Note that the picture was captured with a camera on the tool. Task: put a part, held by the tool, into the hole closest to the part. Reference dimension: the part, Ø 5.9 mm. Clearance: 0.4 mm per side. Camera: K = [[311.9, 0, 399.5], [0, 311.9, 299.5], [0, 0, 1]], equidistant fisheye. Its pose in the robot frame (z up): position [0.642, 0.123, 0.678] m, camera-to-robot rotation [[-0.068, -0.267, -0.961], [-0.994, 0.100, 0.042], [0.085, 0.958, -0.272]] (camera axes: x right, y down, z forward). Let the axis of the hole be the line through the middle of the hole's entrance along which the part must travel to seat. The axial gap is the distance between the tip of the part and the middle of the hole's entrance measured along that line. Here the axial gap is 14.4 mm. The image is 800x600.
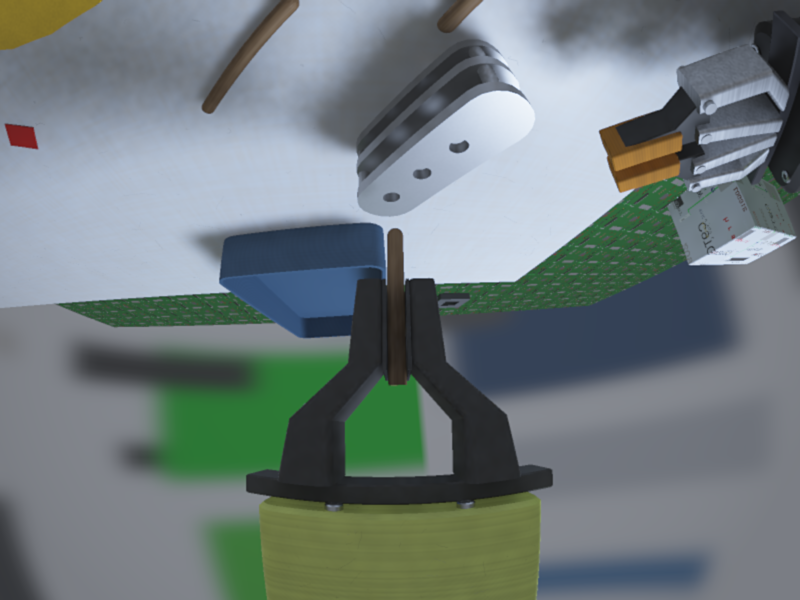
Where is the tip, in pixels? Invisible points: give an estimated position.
(395, 228)
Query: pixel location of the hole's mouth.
(391, 197)
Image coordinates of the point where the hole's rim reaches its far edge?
(391, 202)
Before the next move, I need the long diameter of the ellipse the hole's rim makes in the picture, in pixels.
17 px
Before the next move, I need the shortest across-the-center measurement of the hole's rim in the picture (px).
10 px
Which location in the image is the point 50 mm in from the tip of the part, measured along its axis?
(397, 368)
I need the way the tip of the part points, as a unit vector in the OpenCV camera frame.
[-0.02, -0.96, 0.28]
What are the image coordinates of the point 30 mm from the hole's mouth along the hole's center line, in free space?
(397, 268)
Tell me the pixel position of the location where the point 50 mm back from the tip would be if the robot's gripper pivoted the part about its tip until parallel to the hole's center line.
(407, 368)
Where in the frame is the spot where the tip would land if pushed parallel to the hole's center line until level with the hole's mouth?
(392, 196)
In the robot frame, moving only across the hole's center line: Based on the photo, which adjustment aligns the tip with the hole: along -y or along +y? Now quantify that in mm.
+y, 0.3 mm
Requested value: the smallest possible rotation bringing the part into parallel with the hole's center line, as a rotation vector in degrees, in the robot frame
[4, 0, 0]
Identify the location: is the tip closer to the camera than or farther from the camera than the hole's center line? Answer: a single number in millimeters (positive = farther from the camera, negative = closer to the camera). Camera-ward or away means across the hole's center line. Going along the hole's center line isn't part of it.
-0.3
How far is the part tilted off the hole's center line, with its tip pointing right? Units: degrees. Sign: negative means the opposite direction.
4
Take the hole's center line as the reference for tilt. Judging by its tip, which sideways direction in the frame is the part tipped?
Right
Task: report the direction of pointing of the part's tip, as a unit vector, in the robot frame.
[-0.01, -0.07, -1.00]
